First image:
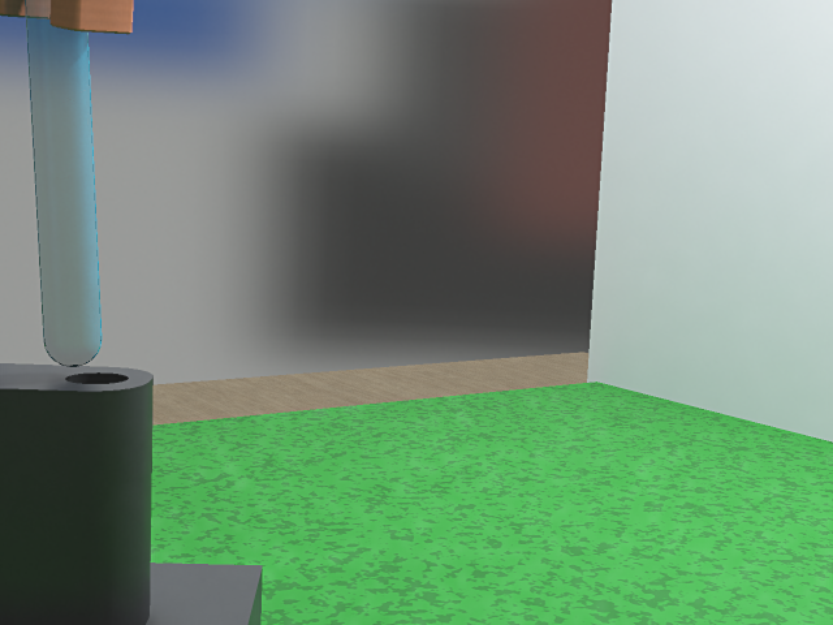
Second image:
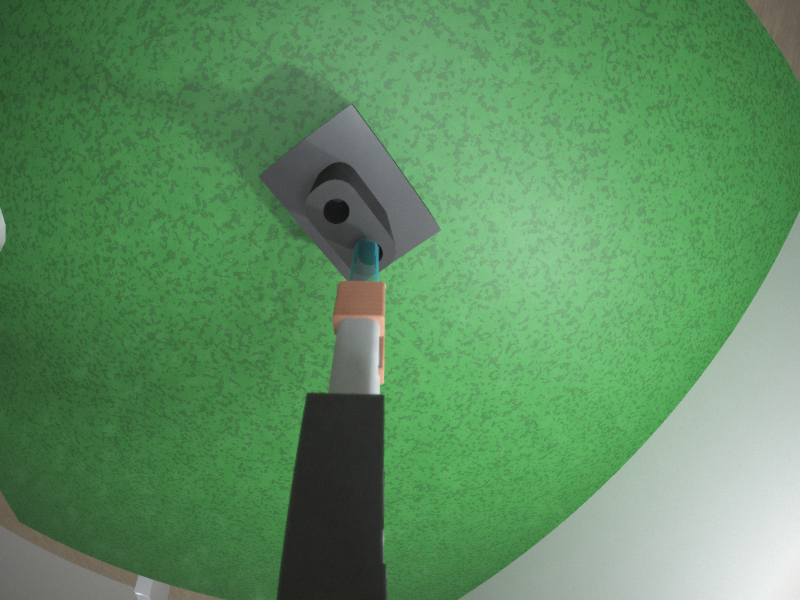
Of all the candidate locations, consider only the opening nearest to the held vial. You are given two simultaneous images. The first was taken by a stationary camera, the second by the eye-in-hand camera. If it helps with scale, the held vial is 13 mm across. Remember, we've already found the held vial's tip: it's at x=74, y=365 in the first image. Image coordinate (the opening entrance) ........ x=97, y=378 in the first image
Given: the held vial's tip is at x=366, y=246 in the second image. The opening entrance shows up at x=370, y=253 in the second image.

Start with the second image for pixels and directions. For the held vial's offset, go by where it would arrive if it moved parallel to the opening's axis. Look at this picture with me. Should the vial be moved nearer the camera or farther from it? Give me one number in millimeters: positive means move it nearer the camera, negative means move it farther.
-6 mm
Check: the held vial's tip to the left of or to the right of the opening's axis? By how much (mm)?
1 mm left
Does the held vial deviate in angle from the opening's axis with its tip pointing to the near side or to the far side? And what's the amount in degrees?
0.8° to the far side
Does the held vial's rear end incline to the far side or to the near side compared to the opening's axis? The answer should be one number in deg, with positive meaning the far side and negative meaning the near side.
-0.8
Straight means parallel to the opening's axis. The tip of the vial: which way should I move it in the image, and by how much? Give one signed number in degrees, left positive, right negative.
3.4°
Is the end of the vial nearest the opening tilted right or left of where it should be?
right
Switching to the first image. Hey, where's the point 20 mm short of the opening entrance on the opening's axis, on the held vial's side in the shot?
x=97, y=292
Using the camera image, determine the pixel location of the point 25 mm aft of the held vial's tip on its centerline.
x=68, y=259
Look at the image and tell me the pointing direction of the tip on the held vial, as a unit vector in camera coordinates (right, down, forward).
[0.00, 0.99, 0.17]
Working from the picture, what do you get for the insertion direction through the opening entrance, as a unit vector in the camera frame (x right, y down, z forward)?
[-0.04, 0.99, 0.13]
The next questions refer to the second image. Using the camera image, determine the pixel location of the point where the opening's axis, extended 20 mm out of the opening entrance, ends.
x=371, y=268
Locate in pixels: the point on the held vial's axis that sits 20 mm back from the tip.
x=365, y=260
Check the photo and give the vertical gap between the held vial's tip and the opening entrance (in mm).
2
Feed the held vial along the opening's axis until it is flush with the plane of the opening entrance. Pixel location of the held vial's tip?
x=366, y=244
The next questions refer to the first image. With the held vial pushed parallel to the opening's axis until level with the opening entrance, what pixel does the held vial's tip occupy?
x=74, y=376
